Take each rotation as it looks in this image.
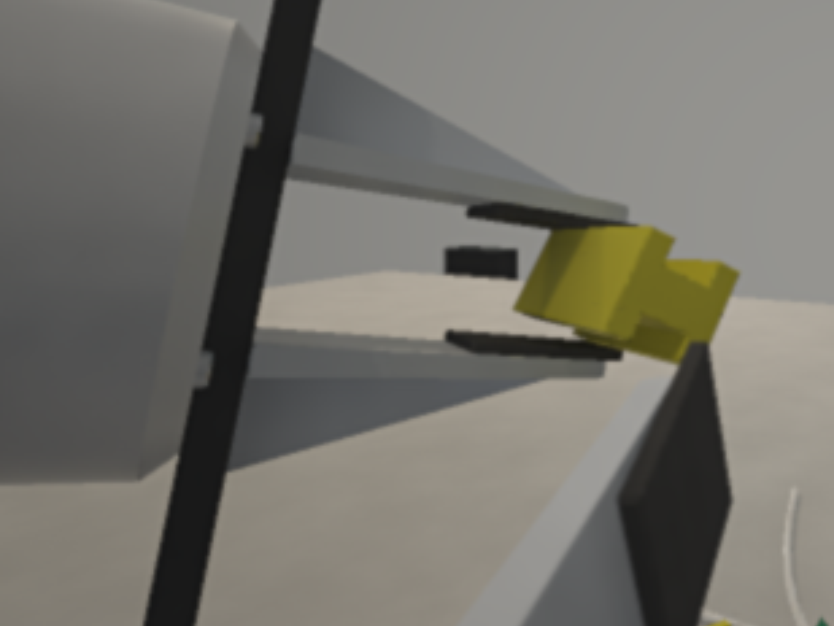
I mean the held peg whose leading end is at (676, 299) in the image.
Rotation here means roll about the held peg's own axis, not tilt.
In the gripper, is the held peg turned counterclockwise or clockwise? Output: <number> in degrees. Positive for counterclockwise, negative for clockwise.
-17
